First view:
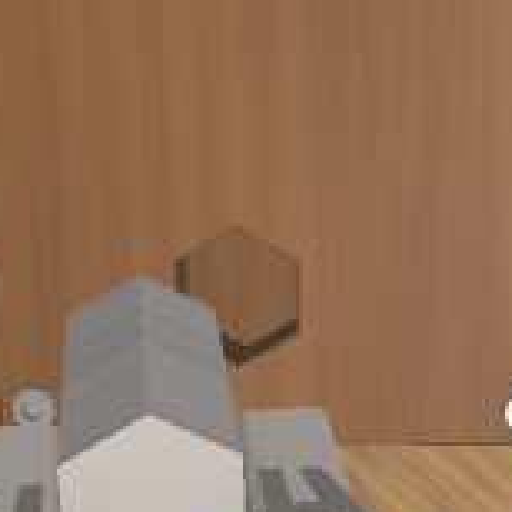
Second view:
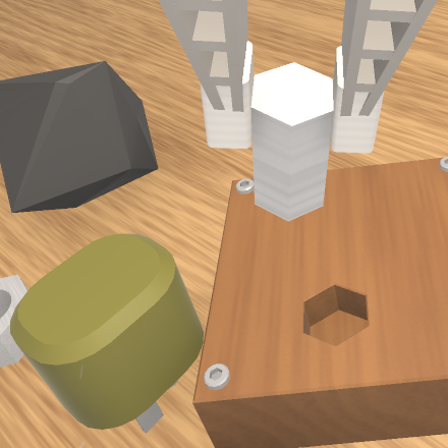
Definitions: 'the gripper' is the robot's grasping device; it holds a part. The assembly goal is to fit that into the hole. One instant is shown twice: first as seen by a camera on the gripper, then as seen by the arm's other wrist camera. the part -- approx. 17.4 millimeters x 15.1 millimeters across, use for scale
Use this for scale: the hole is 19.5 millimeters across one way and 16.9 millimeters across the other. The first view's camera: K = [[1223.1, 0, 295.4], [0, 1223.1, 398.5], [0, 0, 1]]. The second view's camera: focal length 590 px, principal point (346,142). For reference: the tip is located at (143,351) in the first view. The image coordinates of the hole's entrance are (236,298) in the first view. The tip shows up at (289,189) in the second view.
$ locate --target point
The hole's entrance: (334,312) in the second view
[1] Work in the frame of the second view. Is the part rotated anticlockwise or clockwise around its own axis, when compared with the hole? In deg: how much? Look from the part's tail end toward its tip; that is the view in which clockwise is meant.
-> 0°
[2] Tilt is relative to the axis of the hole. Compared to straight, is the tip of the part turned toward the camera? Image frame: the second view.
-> No
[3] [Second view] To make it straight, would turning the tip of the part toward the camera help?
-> Yes
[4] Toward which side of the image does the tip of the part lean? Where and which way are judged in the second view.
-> Left
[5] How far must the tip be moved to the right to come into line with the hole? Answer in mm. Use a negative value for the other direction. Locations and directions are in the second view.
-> 4.7
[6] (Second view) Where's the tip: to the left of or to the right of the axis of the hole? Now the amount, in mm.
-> Left, 4.7 mm
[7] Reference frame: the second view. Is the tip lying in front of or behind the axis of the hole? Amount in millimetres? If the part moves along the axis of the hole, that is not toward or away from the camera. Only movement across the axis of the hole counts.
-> Behind, 3.8 mm
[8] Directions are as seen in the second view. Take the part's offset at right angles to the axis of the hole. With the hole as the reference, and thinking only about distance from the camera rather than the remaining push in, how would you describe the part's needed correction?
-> Closer to the camera
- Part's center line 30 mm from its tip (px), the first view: (153,505)
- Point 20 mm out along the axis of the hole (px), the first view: (219,331)
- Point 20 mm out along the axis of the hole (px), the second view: (325,262)
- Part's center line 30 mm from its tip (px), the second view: (293,93)
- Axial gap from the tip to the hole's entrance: 41.9 mm
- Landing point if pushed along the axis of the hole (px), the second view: (315,305)
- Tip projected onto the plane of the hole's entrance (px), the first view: (198,276)
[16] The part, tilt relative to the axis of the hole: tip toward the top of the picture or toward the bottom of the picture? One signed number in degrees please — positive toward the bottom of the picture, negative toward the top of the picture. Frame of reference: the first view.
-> -11
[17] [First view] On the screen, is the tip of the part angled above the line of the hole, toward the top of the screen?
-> Yes
